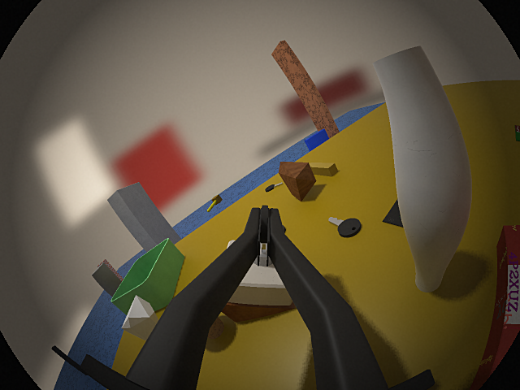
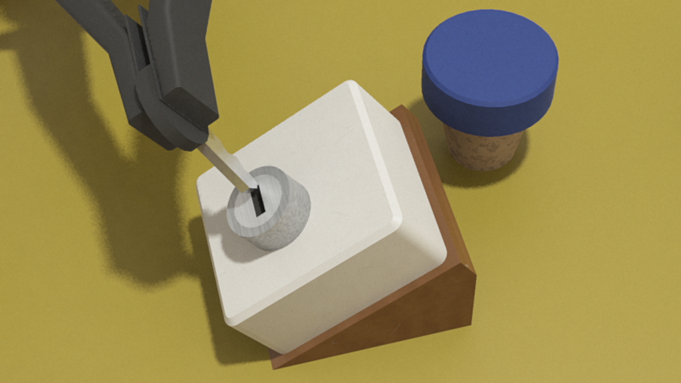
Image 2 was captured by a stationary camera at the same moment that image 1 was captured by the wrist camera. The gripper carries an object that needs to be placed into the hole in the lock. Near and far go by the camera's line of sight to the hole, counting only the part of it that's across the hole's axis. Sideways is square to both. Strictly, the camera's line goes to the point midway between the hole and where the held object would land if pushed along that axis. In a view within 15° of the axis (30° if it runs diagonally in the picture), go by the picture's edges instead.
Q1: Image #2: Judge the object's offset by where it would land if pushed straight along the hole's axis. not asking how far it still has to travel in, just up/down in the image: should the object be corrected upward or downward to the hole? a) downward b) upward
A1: a
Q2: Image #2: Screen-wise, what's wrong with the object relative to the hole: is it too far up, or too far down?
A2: It's too far up on the screen.
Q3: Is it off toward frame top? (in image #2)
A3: Yes
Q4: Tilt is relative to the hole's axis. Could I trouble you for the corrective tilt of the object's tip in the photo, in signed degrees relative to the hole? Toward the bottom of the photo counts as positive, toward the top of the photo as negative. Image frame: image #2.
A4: -9°
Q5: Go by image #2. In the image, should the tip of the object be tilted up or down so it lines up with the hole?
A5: up
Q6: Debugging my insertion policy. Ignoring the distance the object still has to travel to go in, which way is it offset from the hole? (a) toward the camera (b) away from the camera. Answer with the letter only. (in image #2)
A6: b
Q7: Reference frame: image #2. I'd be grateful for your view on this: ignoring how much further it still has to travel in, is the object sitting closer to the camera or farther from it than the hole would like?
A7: farther
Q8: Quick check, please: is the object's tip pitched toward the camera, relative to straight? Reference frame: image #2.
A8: Yes
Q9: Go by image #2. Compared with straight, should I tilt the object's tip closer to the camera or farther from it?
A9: Farther from the camera.
